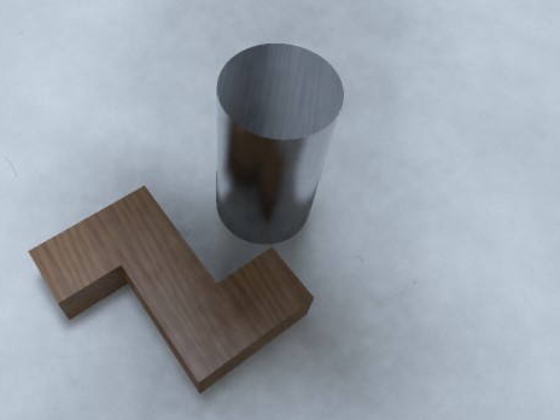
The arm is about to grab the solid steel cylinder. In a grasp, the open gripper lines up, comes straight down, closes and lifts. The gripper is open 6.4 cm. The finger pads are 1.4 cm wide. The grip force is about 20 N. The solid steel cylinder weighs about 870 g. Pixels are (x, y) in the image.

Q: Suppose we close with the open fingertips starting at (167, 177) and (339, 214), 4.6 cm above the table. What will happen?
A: It slips out as the fingers close.
